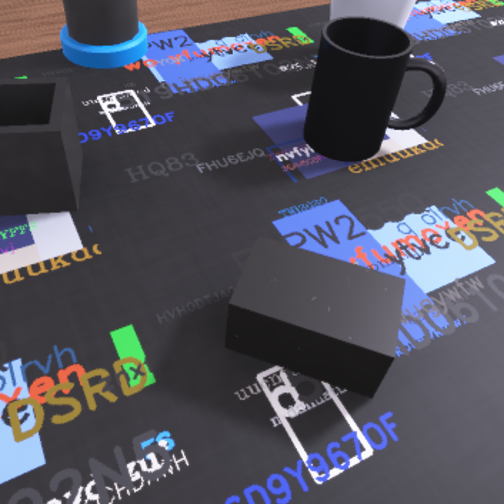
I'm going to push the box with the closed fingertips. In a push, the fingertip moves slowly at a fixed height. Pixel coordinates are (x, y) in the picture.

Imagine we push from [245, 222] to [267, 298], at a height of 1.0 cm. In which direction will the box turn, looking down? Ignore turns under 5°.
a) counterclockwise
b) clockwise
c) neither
a
